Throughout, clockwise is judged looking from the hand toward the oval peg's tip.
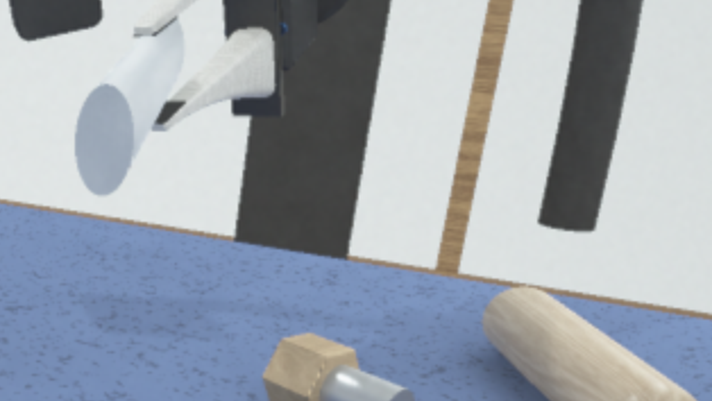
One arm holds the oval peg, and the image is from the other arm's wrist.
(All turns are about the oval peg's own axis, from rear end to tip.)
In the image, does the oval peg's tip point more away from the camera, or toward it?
Toward
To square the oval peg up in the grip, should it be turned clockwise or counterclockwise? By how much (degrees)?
10° clockwise
